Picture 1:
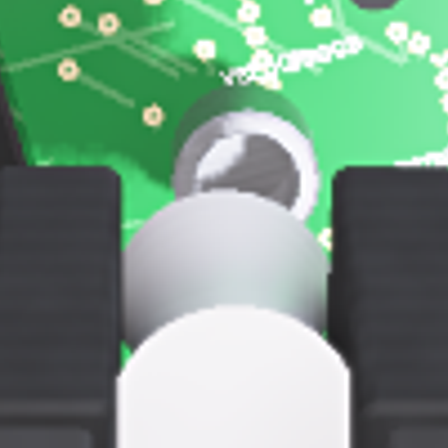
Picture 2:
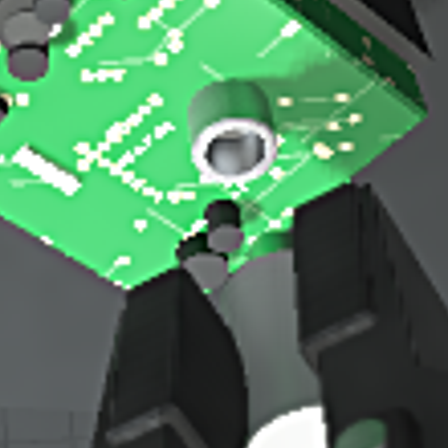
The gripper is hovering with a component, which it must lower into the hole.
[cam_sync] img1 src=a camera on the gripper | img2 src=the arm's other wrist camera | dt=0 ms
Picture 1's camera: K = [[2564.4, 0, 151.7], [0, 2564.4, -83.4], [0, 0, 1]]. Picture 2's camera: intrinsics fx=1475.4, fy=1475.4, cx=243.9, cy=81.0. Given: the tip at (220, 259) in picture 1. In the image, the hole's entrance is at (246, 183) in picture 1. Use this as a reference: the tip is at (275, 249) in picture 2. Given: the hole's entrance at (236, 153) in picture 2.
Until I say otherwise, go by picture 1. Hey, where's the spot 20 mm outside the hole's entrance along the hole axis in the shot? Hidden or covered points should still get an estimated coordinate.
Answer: (257, 271)

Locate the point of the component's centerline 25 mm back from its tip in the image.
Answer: (232, 398)

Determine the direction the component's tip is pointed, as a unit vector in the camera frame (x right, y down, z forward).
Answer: [0.00, -0.19, 0.98]

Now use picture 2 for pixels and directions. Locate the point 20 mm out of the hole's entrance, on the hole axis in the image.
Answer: (256, 265)

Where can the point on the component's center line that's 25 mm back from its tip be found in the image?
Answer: (308, 420)

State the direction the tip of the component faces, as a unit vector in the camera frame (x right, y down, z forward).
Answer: [-0.12, -0.61, 0.78]

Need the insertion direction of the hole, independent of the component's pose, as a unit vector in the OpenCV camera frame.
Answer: [-0.12, -0.61, 0.78]

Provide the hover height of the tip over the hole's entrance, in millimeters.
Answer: 18.7 mm

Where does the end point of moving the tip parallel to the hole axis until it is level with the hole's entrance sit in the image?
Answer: (254, 146)

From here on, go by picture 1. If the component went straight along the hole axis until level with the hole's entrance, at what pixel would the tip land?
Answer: (213, 179)

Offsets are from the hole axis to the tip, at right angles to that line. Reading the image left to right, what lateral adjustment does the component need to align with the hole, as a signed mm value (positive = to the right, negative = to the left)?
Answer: +2.4 mm

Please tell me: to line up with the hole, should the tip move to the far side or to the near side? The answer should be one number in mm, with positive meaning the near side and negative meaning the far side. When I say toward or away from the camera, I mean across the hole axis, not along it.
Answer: -0.6

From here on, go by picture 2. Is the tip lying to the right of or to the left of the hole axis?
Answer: Right

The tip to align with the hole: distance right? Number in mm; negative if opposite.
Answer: -2.4

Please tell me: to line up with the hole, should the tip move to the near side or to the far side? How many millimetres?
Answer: Far side, 0.6 mm
